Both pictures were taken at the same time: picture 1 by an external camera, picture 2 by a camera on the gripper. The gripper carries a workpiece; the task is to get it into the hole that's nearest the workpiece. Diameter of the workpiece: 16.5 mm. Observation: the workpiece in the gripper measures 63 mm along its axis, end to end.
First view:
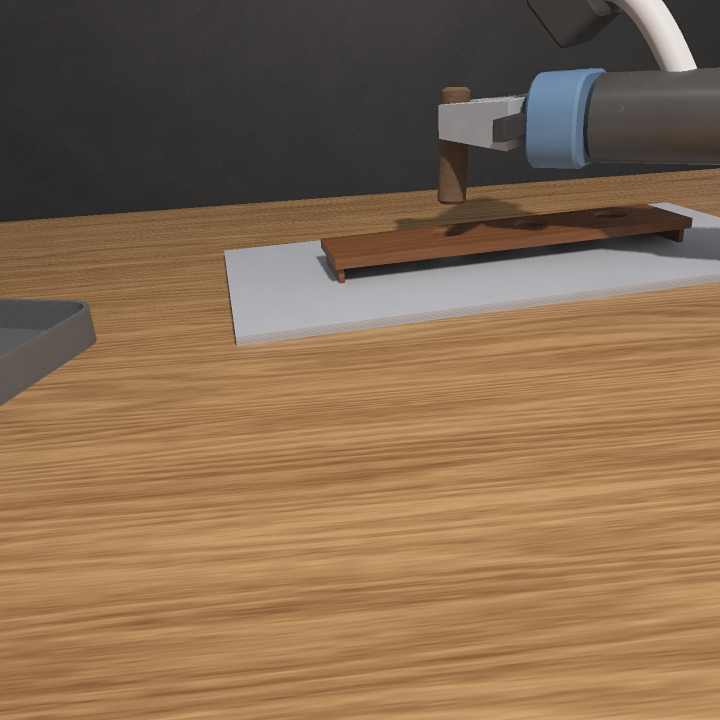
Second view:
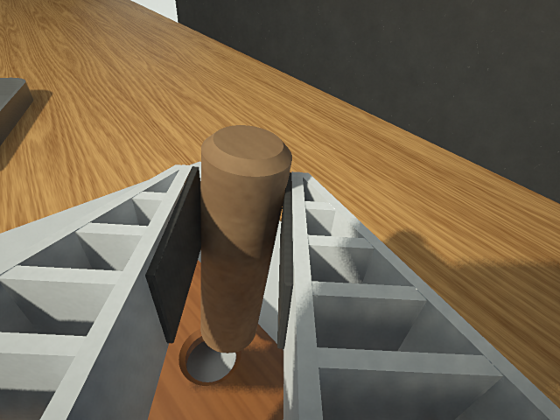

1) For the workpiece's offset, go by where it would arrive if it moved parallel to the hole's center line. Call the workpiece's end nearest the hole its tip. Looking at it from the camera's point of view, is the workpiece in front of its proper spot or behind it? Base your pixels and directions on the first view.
behind
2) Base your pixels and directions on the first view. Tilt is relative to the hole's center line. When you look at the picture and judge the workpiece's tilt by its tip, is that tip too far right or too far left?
The tip is too far left.
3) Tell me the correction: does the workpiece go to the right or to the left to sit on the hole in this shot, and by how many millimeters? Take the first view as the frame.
To the left, 3 millimeters
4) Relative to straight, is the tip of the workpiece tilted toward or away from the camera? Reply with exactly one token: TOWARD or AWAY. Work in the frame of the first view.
TOWARD
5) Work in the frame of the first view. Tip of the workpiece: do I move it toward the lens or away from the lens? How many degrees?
Away from the lens, 5°
